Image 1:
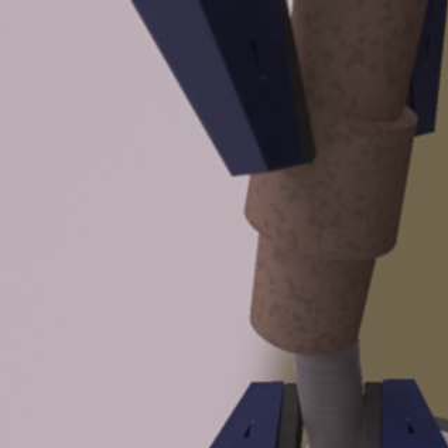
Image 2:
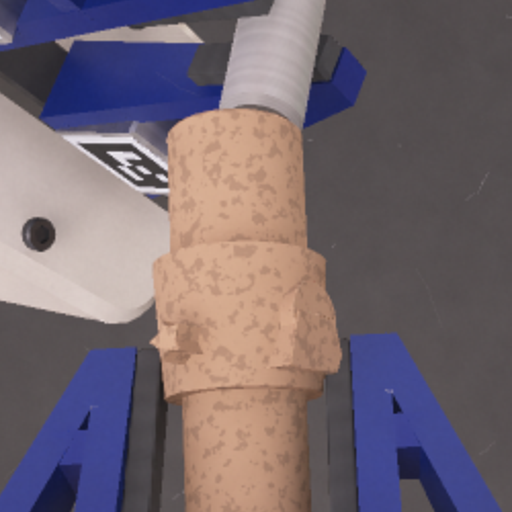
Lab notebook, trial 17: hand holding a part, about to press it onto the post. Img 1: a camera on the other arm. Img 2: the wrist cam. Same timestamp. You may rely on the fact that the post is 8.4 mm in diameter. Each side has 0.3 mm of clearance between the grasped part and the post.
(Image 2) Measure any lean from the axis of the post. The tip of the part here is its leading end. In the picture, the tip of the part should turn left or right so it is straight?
right
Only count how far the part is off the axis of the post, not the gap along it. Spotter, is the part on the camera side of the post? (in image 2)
Yes
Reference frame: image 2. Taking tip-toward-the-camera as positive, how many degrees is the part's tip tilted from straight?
8 degrees
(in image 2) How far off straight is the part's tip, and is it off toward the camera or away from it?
8°, toward the camera
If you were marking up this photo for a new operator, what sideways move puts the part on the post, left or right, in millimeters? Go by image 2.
Right, 2.1 mm
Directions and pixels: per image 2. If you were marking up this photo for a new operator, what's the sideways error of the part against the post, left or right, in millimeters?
Left, 2.1 mm
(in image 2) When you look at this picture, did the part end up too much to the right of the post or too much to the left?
left
